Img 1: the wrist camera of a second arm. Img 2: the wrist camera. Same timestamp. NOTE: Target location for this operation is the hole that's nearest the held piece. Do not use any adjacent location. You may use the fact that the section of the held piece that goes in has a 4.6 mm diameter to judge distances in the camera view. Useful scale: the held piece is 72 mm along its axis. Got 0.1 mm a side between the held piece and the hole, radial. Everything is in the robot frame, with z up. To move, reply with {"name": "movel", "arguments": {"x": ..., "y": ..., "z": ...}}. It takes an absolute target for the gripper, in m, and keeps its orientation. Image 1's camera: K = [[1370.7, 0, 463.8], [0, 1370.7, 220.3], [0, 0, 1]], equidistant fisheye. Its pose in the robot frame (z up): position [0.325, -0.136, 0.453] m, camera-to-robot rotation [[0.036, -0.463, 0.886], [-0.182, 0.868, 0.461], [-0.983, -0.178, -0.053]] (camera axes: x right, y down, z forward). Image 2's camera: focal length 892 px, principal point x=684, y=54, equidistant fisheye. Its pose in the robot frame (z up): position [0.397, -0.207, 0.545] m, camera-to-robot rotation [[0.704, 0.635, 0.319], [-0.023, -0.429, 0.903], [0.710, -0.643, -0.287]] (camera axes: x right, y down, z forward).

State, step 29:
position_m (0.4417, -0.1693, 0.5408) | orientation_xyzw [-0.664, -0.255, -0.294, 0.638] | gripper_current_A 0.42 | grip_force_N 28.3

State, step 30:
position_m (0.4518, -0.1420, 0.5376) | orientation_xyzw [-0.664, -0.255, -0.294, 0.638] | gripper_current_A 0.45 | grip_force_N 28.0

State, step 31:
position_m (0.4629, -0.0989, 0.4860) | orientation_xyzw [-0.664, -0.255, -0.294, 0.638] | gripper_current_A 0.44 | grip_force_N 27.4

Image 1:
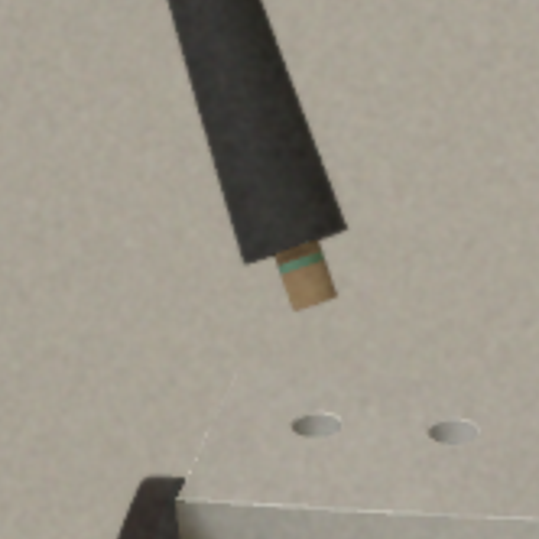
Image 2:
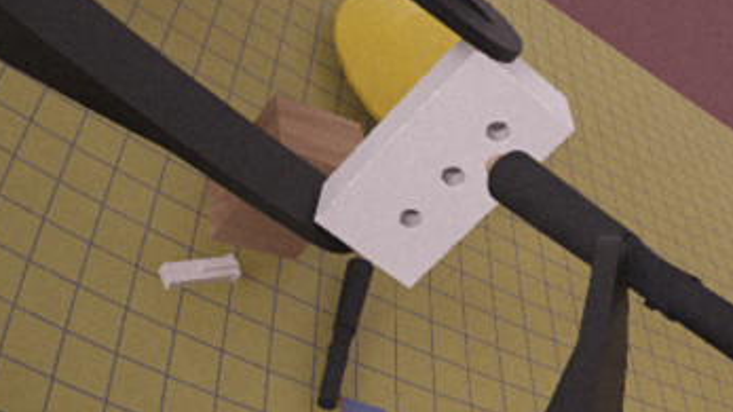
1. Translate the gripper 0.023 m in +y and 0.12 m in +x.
{"name": "movel", "arguments": {"x": 0.5829, "y": -0.0759, "z": 0.4860}}
